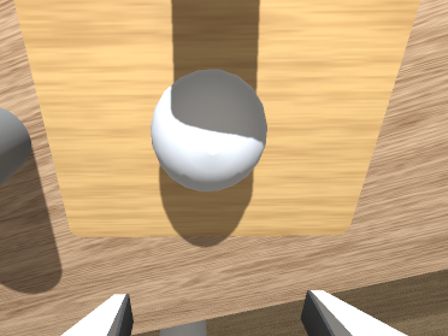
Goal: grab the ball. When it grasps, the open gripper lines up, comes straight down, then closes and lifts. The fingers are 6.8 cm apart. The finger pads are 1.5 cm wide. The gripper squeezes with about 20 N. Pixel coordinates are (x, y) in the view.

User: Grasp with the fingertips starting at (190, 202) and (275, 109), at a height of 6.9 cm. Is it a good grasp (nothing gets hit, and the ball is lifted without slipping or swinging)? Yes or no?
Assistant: No
